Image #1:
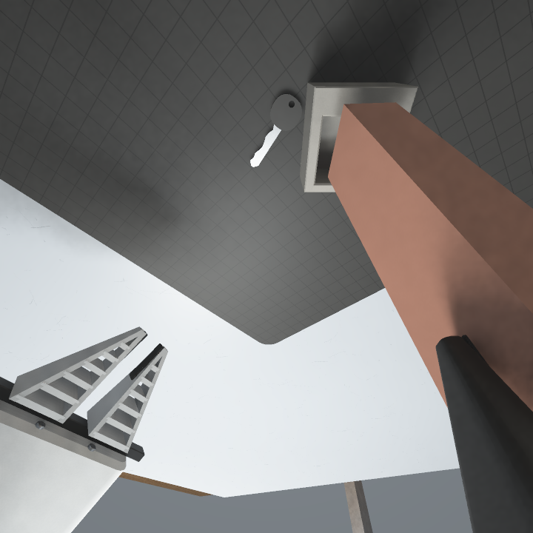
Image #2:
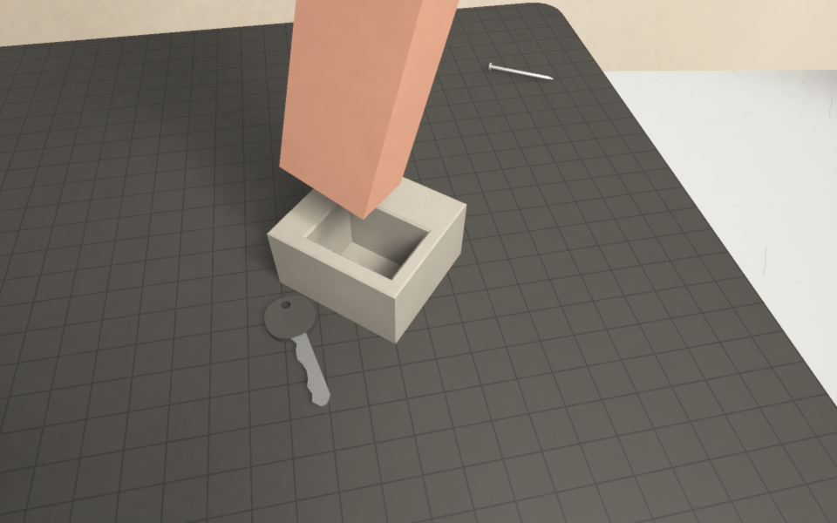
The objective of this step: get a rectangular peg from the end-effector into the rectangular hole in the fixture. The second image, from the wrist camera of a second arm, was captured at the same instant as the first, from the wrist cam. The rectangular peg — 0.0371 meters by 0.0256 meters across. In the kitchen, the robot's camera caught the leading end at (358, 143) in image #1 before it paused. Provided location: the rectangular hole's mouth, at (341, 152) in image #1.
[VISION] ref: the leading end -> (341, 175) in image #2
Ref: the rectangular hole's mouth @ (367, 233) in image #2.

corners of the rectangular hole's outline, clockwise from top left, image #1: (323, 116), (372, 116), (356, 183), (315, 183)
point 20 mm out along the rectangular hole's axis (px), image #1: (349, 162)
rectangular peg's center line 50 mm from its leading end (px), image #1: (403, 200)
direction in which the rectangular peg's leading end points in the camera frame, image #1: [-0.13, -0.77, 0.63]
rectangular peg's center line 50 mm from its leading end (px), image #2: (366, 57)
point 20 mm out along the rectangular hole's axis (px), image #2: (365, 197)
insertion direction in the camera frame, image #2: [-0.02, 0.63, 0.78]
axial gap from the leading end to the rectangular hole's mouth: 24.4 mm
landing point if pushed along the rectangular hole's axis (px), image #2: (346, 219)
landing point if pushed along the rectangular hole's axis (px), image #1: (347, 133)
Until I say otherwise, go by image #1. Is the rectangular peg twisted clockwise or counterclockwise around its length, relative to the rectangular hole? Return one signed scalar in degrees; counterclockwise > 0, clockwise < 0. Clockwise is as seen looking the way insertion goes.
0.0
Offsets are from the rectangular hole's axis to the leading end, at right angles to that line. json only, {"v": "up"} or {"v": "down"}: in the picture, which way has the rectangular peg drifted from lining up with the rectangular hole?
{"v": "up"}
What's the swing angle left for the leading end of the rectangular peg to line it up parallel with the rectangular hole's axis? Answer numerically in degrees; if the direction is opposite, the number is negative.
-7.5
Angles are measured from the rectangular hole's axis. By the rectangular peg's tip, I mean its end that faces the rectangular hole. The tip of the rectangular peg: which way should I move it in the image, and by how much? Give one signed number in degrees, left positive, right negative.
-7.5°
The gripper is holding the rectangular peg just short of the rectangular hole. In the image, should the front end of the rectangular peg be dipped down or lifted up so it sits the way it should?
down
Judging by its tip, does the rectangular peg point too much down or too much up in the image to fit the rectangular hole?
up
